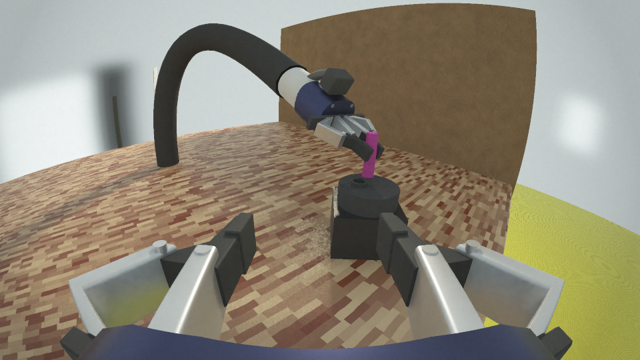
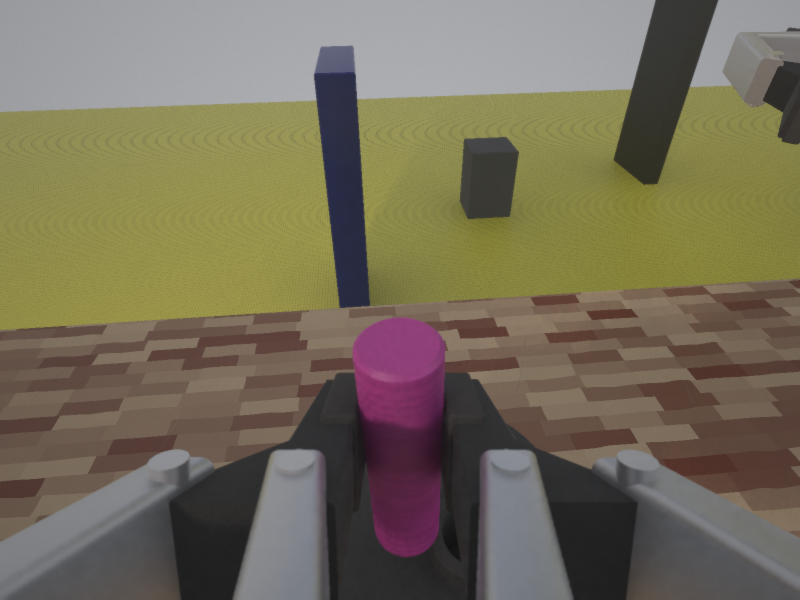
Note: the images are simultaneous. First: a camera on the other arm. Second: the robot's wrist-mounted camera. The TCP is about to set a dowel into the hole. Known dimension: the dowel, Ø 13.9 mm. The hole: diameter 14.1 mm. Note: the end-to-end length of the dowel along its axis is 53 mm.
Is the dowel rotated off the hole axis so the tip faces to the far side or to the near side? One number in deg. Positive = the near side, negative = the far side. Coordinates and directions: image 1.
1
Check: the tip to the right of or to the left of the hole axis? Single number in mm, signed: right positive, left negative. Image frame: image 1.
9.3
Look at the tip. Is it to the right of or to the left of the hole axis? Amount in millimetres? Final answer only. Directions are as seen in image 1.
right, 9.3 mm
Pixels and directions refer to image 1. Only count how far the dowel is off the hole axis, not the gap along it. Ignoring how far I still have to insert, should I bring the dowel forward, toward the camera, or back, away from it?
I should bring it forward.
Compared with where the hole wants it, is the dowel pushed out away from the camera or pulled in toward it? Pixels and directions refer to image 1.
Pushed out
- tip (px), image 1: [367, 176]
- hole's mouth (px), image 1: [359, 180]
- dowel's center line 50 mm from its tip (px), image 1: [372, 135]
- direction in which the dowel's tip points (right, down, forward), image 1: [-0.05, 0.94, 0.35]
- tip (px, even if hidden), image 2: [406, 525]
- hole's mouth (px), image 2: [474, 530]
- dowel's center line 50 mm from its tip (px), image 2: [399, 360]
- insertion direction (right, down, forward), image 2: [0.01, 0.80, 0.60]
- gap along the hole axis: 2.1 mm
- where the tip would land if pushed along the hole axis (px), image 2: [406, 530]
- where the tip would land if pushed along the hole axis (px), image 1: [367, 178]
